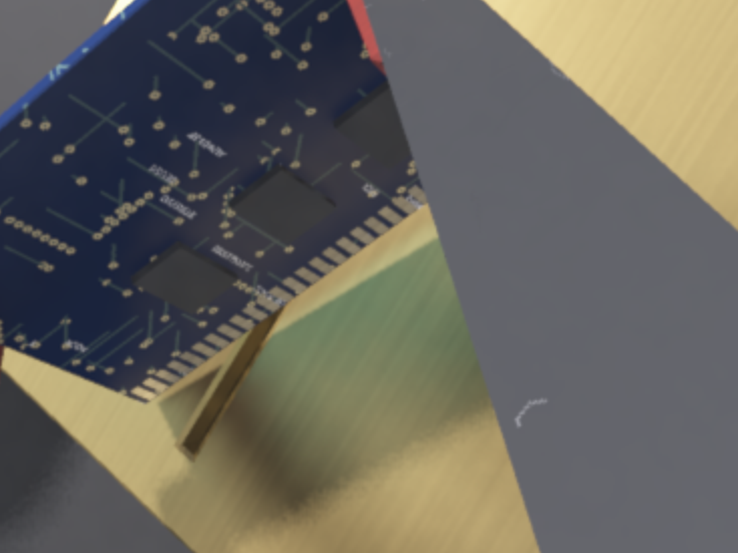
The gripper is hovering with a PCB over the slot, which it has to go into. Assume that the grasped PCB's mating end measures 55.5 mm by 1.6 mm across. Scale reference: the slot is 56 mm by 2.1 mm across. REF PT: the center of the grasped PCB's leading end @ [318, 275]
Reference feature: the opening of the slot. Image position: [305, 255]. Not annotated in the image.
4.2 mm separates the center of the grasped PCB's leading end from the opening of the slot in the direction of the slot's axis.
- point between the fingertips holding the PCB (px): [151, 162]
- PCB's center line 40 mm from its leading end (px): [75, 127]
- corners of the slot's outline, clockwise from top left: [417, 56], [431, 64], [193, 453], [180, 442]
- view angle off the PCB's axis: 40 deg
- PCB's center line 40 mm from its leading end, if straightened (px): [161, 258]
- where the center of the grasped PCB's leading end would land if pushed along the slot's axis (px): [329, 276]

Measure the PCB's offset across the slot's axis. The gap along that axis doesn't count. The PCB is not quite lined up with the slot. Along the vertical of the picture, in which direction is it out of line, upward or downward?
Downward

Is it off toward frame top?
No

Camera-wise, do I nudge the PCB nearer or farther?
farther

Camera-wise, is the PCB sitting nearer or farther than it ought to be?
nearer

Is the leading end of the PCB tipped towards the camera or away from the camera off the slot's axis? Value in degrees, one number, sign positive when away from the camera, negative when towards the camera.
-19

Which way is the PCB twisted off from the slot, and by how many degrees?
Clockwise, 24°

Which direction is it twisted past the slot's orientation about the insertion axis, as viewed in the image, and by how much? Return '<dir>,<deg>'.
clockwise,24

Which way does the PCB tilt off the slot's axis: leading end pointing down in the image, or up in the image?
down

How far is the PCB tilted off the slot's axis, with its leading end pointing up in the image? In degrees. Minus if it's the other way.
-16
